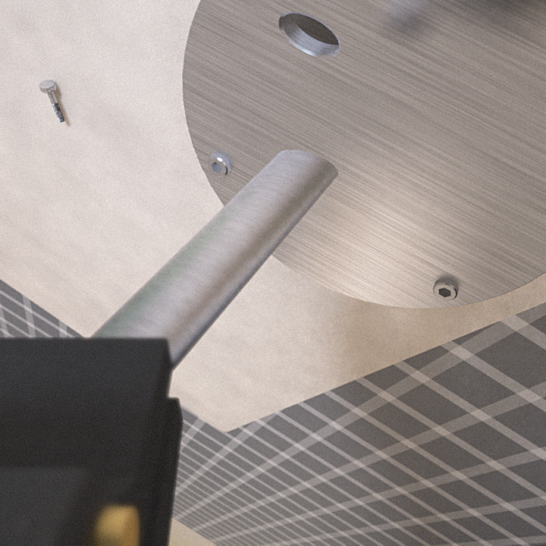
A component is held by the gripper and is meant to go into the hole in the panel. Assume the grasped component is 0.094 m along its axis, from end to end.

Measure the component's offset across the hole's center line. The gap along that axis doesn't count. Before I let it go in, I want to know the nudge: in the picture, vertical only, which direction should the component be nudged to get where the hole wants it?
Up
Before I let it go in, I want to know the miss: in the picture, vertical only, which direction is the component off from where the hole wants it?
Down
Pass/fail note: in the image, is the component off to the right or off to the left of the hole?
Off to the right
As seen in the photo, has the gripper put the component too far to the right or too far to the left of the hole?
It has put it too far to the right.
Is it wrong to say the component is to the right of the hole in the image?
No
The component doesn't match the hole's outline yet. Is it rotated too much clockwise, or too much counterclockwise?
It's rotated too much counterclockwise.
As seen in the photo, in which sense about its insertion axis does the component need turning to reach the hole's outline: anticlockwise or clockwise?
clockwise
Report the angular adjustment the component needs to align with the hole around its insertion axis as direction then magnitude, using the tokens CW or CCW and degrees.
CW 18
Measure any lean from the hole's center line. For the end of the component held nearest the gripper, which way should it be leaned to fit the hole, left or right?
right
